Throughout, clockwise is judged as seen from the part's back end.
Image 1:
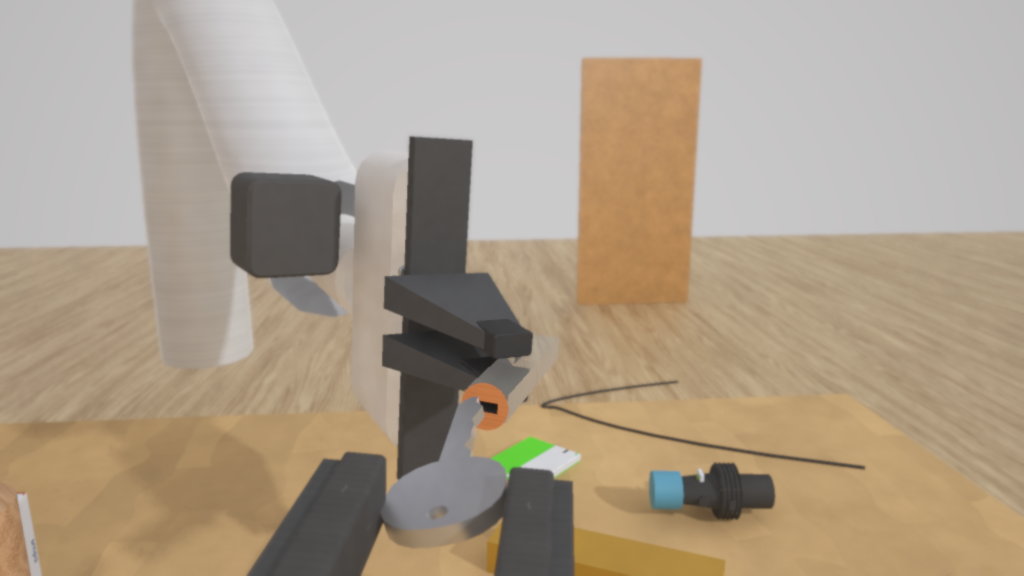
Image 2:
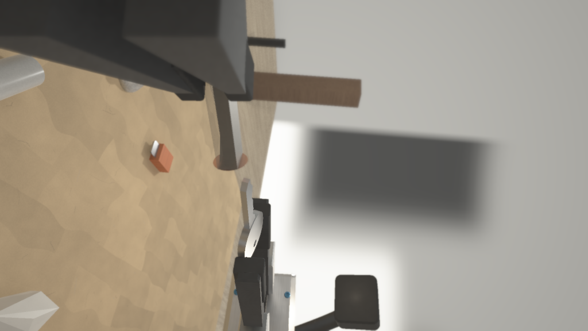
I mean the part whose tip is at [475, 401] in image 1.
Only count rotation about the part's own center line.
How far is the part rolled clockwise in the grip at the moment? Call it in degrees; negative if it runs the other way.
-15
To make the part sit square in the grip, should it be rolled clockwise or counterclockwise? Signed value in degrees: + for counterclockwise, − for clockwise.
-15
